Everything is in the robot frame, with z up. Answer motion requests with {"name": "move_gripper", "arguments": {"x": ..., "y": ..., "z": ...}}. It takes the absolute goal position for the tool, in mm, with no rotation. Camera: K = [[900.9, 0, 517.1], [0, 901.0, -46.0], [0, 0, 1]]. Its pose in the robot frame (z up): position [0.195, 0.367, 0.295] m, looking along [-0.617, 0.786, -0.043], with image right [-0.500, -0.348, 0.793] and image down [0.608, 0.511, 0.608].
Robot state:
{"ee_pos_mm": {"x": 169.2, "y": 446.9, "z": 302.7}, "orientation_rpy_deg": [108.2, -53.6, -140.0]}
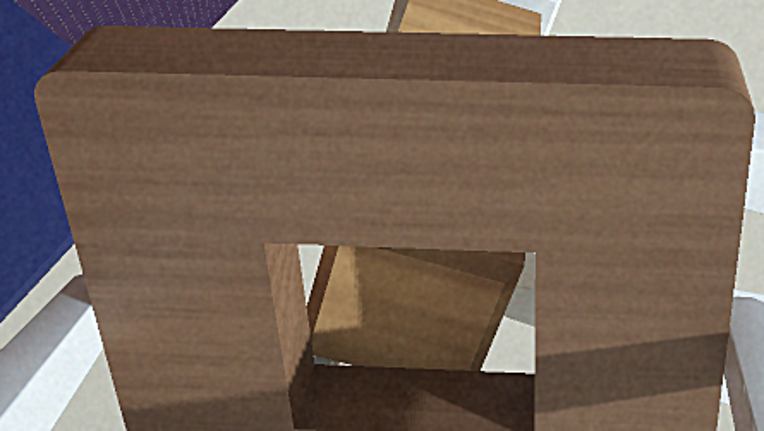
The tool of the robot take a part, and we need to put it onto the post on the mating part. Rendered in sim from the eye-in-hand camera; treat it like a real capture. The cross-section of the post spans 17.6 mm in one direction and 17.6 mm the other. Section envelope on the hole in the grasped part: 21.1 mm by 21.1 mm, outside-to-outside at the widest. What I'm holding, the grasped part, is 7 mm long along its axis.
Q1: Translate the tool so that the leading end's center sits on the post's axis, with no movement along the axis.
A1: {"name": "move_gripper", "arguments": {"x": 171.3, "y": 451.2, "z": 303.7}}

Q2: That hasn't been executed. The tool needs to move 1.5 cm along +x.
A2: {"name": "move_gripper", "arguments": {"x": 184.2, "y": 446.9, "z": 302.7}}
